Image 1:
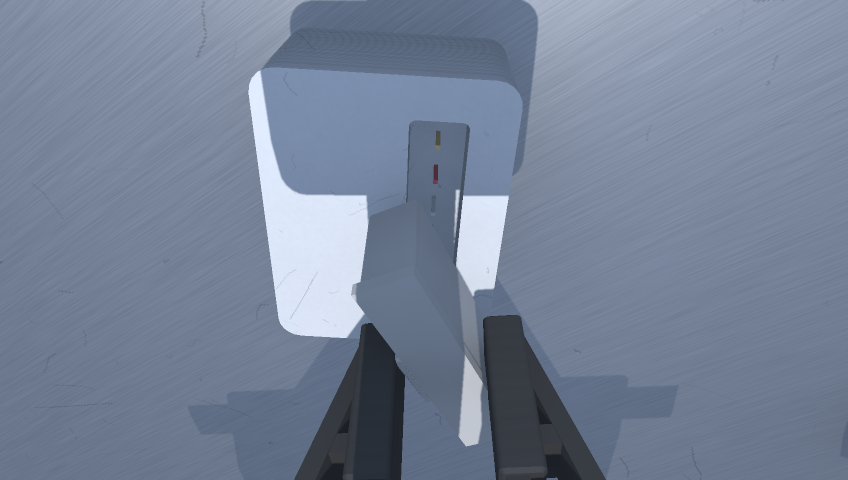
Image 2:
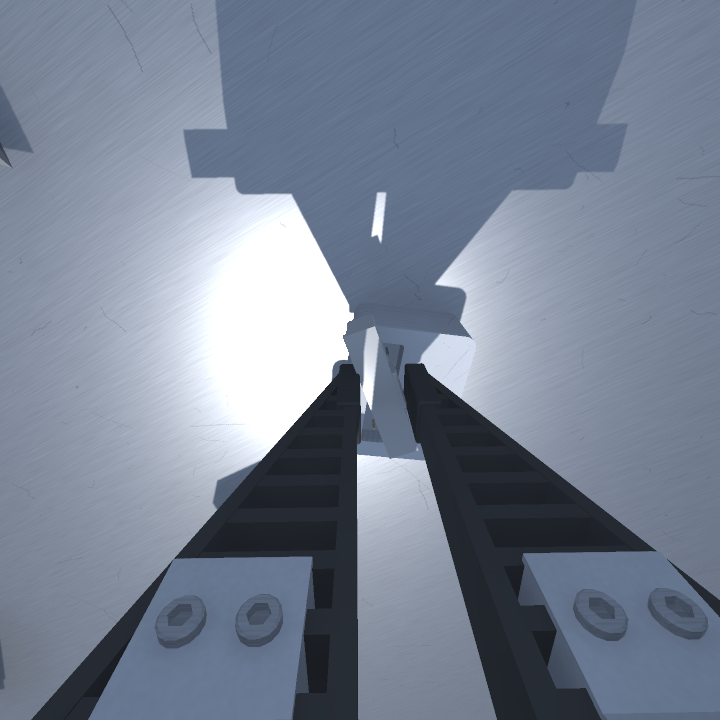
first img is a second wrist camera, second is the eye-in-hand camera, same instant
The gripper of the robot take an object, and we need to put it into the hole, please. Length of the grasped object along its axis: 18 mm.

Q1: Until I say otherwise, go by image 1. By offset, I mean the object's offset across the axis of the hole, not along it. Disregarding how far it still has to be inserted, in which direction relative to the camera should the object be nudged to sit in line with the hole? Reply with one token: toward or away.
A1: toward

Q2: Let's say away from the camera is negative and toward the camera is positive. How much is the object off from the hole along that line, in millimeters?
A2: -10.1 mm

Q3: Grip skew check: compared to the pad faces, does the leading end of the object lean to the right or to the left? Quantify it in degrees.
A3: 0°

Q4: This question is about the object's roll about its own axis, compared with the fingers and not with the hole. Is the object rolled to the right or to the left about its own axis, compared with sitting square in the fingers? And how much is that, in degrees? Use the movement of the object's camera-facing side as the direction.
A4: 19° left

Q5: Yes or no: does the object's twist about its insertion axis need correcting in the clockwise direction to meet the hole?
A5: Yes

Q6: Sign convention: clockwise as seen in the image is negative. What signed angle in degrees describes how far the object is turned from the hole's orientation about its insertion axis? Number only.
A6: 27

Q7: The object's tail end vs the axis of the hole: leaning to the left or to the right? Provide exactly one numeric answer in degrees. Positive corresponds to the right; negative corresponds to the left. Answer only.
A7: +1

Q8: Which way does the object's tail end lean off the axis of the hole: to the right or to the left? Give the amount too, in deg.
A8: 1° right
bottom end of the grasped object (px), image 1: (442, 289)
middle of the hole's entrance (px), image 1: (431, 234)
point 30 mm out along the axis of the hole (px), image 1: (427, 371)
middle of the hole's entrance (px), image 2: (381, 396)
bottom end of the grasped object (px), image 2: (379, 372)
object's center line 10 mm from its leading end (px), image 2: (381, 385)
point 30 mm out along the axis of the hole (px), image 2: (389, 455)
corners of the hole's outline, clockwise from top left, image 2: (376, 342), (404, 345), (384, 443), (360, 440)
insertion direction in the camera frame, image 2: [-0.03, -0.45, 0.89]
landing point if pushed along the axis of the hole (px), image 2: (378, 369)
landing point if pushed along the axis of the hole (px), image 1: (442, 282)
